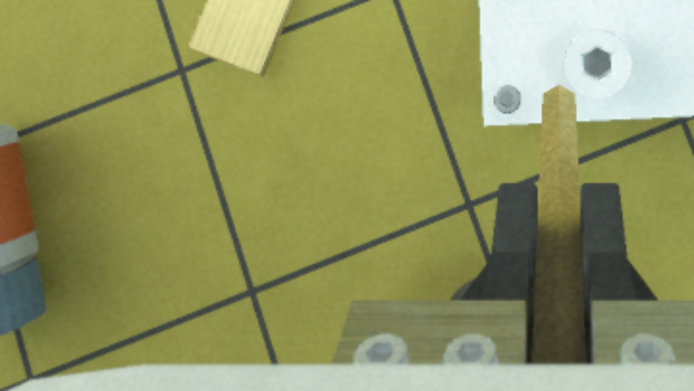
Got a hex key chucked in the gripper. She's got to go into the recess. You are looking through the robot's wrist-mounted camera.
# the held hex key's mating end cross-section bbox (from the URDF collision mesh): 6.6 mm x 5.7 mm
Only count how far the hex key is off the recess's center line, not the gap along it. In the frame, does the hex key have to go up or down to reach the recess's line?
It has to go up in the frame.

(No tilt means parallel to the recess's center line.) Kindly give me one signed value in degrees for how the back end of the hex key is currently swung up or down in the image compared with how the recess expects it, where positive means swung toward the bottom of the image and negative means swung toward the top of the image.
+22°

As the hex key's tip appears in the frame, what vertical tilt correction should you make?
Tip tilted down

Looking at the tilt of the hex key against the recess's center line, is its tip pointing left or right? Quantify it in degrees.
Left, 1°

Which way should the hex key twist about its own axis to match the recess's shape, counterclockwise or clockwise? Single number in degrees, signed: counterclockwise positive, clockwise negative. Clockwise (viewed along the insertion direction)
+3

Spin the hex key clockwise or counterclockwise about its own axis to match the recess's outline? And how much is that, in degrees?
Counterclockwise, 3°
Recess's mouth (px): (597, 64)
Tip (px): (559, 100)
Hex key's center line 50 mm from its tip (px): (559, 315)
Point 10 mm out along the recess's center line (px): (599, 68)

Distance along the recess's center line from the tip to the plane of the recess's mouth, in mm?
Can't tell exactly when looking along the axis: roughly 17 to 36 mm. A side view would help.
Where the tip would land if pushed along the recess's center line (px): (561, 81)
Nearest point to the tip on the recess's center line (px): (602, 79)
